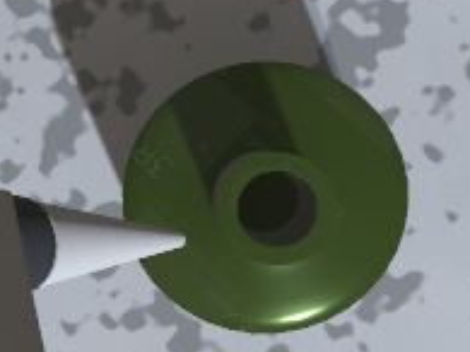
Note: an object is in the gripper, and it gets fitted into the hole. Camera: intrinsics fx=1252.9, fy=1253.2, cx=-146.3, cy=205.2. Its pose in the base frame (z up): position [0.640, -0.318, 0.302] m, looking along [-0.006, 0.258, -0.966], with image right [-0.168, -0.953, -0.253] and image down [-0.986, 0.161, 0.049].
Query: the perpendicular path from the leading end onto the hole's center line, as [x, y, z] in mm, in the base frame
[0.1, -15.5, 0.0]
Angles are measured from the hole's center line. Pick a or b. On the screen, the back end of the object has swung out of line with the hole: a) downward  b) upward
b
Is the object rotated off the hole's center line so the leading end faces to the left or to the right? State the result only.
Right
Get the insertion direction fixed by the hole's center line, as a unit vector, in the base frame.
[0.00, 0.00, -1.00]
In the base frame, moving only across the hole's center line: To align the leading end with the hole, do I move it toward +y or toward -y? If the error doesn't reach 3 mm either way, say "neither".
-y
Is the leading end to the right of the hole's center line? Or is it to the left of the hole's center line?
Left
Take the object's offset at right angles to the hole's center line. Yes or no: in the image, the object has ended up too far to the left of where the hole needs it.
Yes
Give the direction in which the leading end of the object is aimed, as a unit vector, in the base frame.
[-0.13, -0.52, -0.85]
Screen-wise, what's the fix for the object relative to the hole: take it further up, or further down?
Take it further up on the screen.
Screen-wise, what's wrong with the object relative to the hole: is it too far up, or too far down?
It's too far down on the screen.
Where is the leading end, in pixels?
(178, 239)
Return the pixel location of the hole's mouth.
(276, 209)
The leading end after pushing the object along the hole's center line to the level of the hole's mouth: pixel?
(179, 224)
